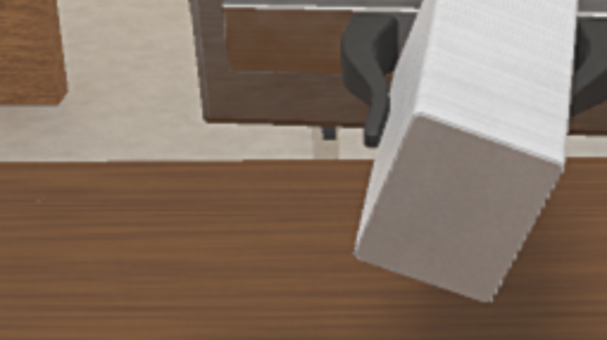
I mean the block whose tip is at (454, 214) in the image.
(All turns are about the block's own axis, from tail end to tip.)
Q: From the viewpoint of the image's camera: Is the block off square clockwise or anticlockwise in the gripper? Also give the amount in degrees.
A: 22° clockwise
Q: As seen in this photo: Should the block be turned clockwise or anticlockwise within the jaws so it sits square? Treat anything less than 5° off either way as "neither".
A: Anticlockwise
